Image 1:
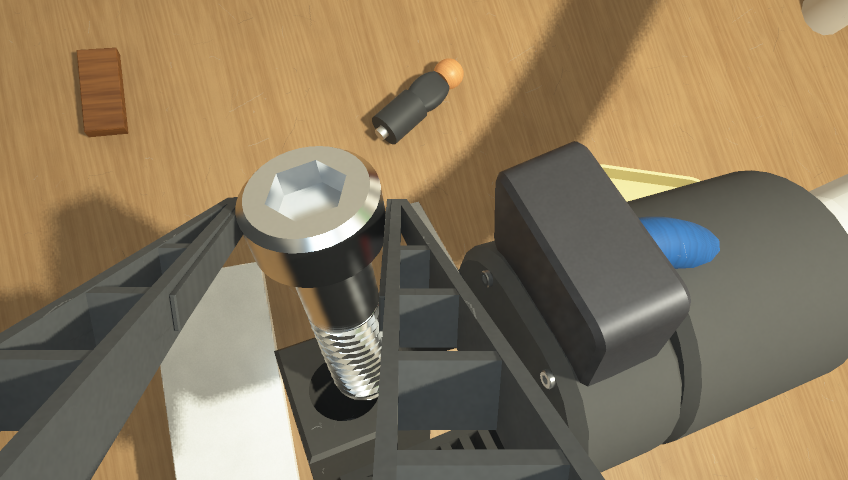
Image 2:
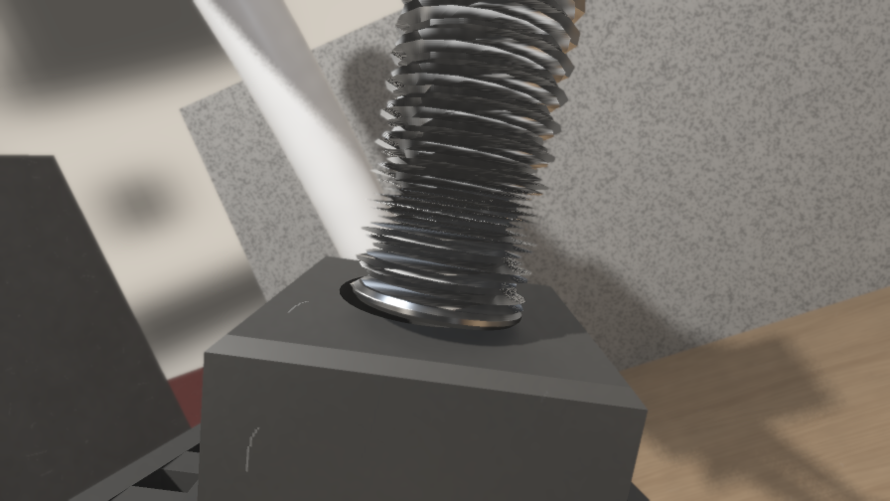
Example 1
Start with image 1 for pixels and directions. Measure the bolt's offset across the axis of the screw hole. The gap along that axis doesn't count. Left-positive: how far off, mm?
-5.4 mm
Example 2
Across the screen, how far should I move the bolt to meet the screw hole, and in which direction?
5.4 mm to the left
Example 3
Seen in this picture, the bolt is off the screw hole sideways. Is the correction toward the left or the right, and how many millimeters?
Toward the left, 5.4 mm
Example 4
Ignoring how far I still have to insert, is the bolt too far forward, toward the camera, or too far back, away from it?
It's too far back.
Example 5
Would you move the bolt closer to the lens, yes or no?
Yes
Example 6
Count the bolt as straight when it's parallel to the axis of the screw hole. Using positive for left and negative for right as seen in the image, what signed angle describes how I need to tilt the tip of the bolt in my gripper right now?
6.6°
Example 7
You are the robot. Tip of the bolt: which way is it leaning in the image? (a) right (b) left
a
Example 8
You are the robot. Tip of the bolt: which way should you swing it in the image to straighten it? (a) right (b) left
b
